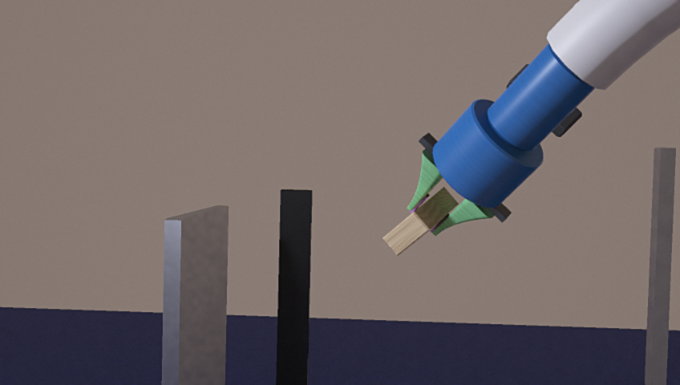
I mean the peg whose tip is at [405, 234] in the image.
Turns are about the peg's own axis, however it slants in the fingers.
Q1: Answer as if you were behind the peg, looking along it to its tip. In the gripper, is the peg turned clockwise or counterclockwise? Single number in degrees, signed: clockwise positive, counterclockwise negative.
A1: -6

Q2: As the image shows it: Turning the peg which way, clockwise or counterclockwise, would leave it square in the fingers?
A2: Counterclockwise

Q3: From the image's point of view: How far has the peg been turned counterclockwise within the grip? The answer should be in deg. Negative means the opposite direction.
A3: -6

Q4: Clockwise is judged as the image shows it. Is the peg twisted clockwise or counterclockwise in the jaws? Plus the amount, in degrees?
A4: 6° clockwise
